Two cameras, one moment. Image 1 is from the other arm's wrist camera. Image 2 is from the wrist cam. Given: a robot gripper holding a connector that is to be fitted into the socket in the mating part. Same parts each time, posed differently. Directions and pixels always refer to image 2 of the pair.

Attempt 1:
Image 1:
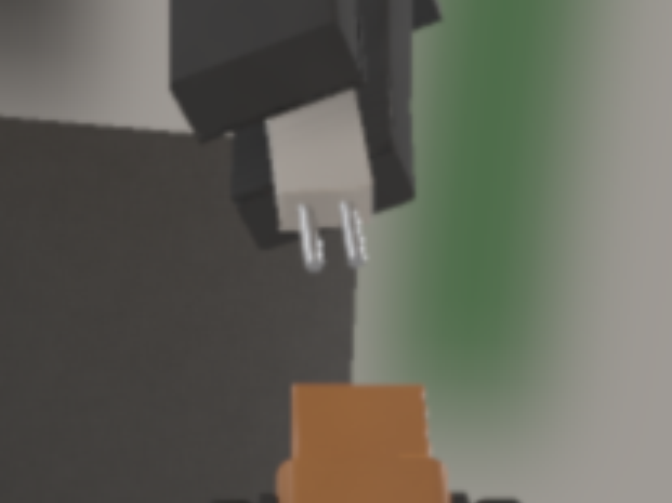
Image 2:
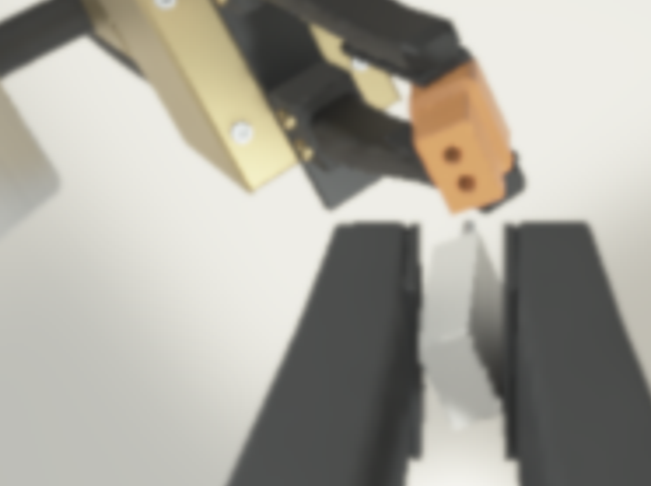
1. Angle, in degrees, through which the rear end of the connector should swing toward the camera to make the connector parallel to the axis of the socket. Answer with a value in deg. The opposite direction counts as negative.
-4
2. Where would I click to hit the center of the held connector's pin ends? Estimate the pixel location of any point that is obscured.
(476, 242)
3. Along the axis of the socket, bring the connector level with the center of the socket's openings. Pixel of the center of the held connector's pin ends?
(476, 153)

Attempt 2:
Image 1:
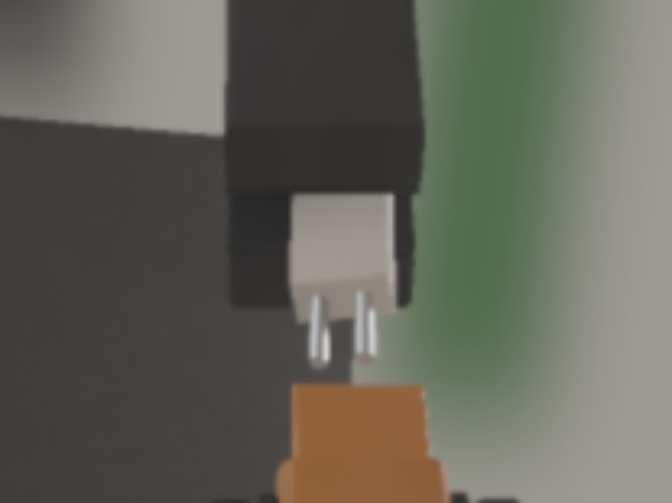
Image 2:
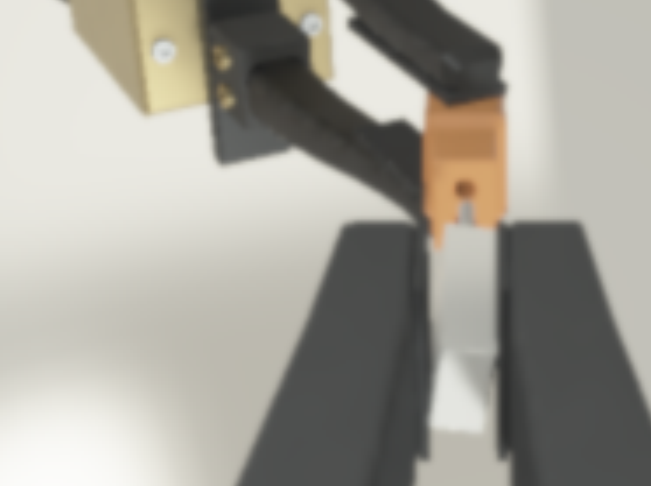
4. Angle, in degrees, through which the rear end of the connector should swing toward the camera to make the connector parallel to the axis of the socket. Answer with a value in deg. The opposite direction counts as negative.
2
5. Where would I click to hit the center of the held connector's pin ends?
(464, 224)
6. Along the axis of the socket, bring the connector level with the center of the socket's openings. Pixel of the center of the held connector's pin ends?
(464, 198)
